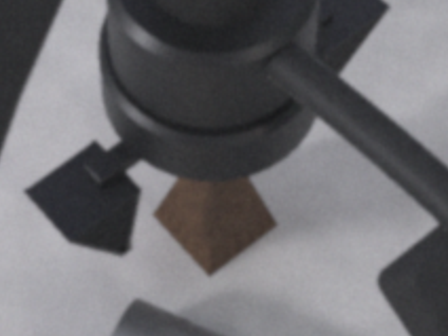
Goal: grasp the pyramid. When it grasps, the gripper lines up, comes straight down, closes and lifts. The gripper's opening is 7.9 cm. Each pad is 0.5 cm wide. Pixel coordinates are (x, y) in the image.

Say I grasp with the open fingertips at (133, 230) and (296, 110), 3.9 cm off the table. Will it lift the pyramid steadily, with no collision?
Yes
